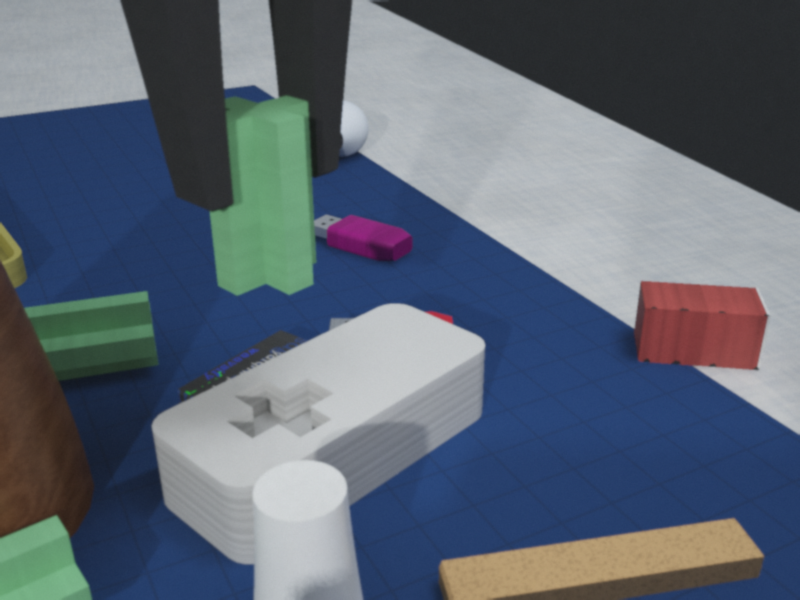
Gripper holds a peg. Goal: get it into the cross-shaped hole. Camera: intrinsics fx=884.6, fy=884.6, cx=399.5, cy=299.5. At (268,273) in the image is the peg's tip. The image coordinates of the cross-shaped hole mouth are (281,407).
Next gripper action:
It's lined up and straight, so guide it straight in.
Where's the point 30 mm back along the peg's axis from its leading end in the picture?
(257,146)
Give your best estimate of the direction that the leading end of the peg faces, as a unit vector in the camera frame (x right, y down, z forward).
[0.00, 0.88, 0.47]
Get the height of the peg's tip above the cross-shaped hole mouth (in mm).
37.0 mm
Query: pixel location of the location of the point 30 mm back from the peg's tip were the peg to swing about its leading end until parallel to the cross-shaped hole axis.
(257,145)
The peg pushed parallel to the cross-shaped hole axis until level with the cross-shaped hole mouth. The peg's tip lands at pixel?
(279,409)
